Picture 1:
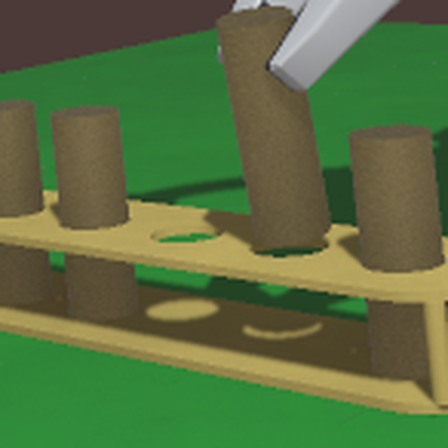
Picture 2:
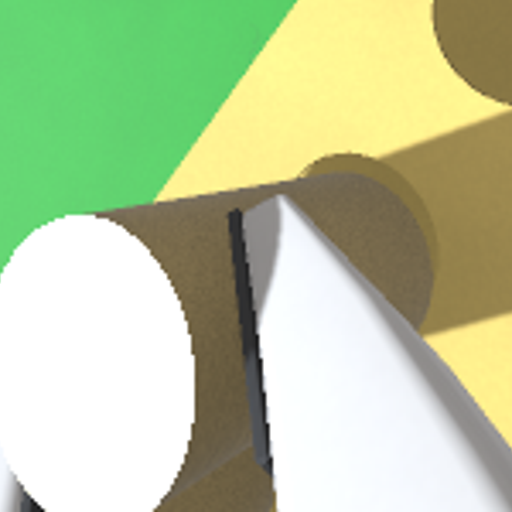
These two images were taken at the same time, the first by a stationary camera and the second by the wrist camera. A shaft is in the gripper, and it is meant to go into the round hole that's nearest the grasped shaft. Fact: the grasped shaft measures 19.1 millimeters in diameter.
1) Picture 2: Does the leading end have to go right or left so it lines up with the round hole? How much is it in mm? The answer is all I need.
0.3 mm left
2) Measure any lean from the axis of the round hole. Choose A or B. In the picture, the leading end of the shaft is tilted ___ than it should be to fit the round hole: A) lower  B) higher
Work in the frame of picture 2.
A
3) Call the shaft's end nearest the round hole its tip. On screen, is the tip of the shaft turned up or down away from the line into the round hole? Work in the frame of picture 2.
down
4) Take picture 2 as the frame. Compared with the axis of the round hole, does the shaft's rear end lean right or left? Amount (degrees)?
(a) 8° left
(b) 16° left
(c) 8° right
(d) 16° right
a
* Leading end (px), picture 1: [292, 230]
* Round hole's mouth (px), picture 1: [289, 247]
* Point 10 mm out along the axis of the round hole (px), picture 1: [284, 207]
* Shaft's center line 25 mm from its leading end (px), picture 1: [275, 133]
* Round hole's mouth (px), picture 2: [356, 239]
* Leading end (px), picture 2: [353, 260]
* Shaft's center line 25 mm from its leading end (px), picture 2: [262, 294]
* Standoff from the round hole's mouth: 4.1 mm
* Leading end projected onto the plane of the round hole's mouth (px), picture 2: [360, 252]
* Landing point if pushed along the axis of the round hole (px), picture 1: [294, 246]
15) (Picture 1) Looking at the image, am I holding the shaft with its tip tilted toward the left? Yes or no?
No
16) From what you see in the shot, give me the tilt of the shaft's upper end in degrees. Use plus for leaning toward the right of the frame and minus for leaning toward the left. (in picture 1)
-4°
